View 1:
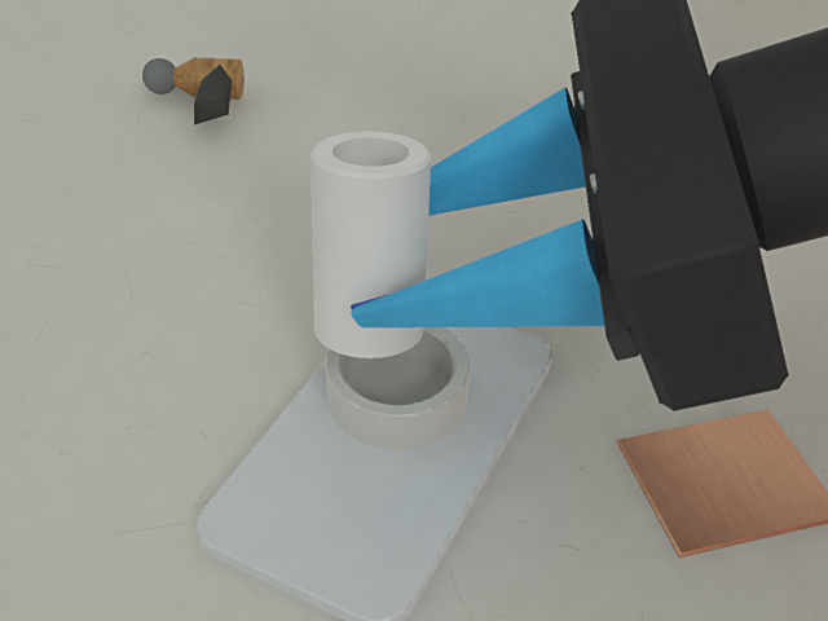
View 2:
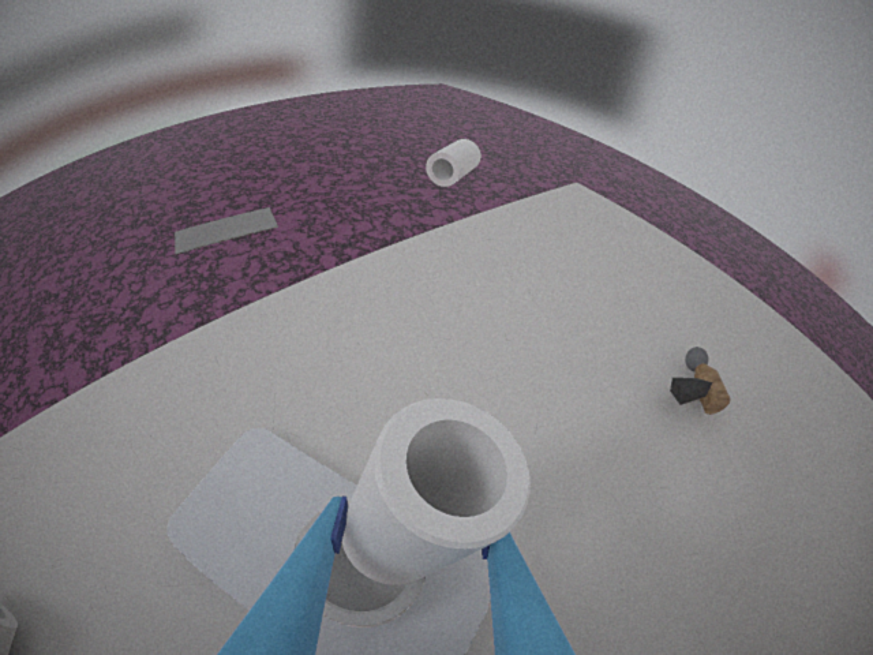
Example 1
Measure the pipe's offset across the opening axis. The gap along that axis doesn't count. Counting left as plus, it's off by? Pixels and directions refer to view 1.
9 mm

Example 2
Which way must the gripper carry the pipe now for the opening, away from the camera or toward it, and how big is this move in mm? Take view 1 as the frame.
Toward the camera, 11 mm.

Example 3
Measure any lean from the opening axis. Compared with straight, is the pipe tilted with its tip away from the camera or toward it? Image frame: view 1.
It's tilted with its tip toward the camera.
